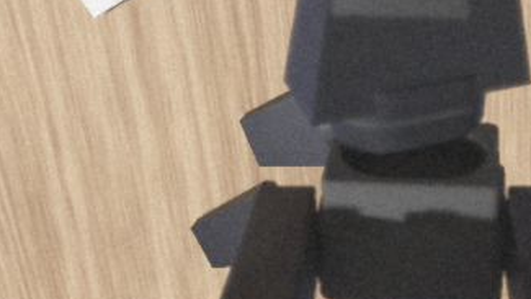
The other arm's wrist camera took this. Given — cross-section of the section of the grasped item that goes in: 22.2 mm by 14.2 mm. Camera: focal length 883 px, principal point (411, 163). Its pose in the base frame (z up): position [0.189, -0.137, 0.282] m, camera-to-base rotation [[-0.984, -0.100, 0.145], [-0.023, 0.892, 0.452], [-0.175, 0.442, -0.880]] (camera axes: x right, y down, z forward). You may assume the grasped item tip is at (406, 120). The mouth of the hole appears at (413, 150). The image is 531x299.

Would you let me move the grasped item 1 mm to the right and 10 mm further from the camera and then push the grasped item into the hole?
No. Twist the grasped item 27° clockwise, as seen from its tail end. Then make that move, and guide it straight in.

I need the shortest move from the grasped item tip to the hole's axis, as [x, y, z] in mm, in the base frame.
[0.8, -1.3, -9.5]

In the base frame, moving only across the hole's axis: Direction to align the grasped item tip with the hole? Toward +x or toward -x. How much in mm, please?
1 mm +x

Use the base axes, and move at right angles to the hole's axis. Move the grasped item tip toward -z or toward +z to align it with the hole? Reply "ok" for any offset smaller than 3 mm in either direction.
-z

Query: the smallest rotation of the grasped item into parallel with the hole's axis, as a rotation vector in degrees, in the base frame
[-1, 0, 1]

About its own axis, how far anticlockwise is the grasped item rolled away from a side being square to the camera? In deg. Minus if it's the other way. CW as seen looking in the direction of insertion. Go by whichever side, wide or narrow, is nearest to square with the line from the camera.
23

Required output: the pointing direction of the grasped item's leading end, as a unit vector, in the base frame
[0.02, 0.99, -0.11]
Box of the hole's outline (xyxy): [340, 124, 486, 179]
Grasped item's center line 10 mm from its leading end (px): (408, 56)
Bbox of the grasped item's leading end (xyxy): [333, 92, 479, 152]
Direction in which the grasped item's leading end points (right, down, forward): [-0.02, 0.83, 0.55]
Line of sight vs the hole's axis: 56°
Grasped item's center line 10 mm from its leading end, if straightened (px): (406, 56)
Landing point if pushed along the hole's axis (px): (407, 187)
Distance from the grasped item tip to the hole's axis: 10 mm
